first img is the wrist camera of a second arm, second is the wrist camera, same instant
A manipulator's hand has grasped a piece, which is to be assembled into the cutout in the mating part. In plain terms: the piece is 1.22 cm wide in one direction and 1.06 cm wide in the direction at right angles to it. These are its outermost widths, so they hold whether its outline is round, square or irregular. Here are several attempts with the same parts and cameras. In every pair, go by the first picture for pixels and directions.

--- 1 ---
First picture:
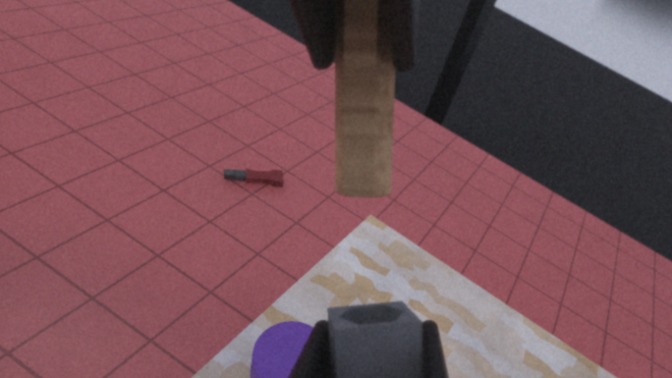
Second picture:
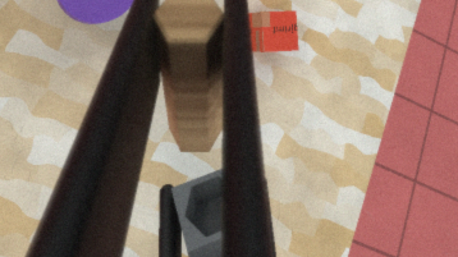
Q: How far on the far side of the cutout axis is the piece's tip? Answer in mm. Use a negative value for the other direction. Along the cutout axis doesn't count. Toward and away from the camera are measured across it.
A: +6.6
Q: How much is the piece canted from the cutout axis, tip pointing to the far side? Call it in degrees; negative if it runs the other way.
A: +6
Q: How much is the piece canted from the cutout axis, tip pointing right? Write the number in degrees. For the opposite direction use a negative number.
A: -3
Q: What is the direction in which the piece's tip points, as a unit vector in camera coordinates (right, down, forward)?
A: [-0.04, 0.97, 0.24]
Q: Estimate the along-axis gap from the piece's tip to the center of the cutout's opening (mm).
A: 24.5

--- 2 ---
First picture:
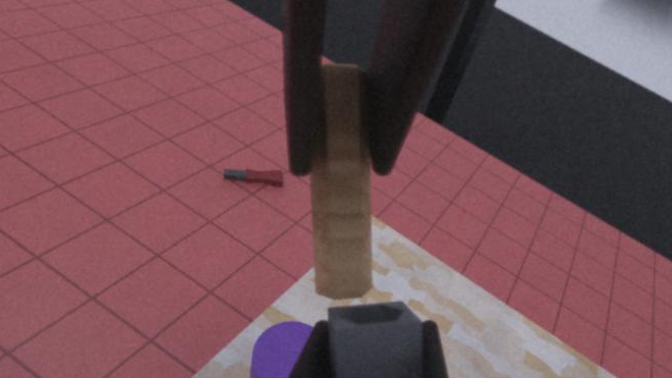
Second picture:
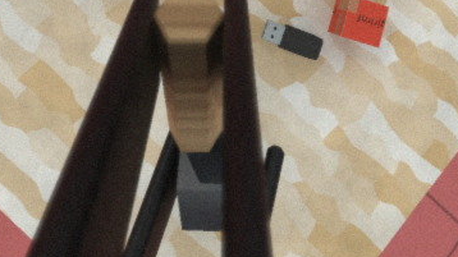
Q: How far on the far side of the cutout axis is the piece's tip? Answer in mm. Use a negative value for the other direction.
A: +3.0
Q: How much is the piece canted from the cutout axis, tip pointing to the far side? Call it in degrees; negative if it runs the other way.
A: +2
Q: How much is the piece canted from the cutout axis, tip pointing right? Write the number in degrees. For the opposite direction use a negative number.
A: -1
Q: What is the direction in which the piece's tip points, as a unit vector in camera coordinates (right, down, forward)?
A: [0.01, 0.98, 0.18]
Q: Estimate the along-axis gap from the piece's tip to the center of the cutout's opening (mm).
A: 4.1
